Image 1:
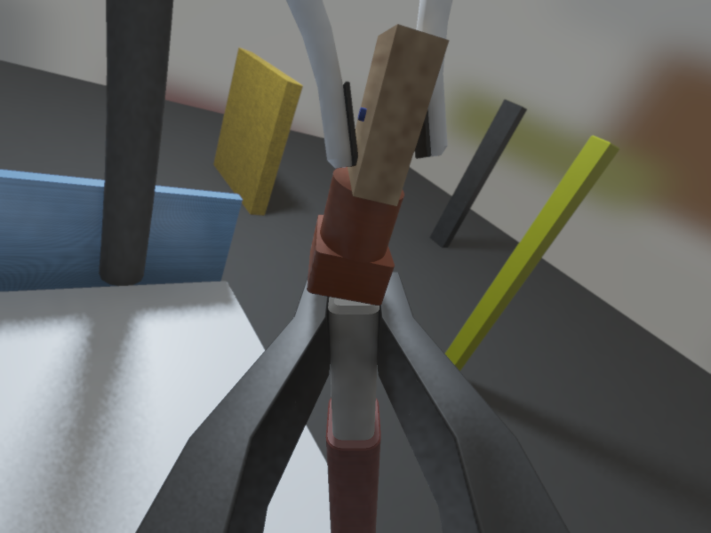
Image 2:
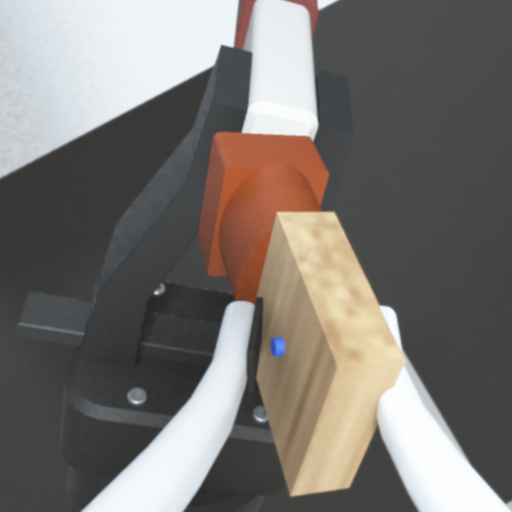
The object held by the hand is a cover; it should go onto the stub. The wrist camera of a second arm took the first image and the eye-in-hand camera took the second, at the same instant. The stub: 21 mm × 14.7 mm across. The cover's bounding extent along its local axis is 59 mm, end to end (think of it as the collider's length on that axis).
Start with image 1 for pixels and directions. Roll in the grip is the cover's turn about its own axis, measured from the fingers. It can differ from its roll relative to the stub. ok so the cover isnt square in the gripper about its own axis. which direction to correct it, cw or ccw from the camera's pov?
ccw
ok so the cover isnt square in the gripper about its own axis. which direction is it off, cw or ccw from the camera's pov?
cw
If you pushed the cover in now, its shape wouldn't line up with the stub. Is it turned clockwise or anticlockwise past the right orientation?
It's turned anticlockwise past it.
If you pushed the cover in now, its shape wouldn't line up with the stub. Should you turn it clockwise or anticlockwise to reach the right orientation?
Turn it clockwise.
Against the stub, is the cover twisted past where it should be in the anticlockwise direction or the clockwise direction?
anticlockwise
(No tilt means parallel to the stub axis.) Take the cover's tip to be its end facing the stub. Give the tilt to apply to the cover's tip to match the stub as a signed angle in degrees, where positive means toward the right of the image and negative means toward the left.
+14°
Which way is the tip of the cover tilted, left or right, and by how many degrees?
Left, 14 degrees
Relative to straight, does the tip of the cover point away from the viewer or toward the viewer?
toward
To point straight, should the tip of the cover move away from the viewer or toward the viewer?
away
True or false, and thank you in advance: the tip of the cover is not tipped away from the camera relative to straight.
True
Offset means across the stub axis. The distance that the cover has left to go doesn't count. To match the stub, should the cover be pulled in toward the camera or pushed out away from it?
Pushed out
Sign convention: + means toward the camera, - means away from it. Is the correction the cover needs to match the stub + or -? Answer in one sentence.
The correction is -.
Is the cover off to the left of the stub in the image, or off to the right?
It's off to the left.
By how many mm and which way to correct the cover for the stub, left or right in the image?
3.1 mm right
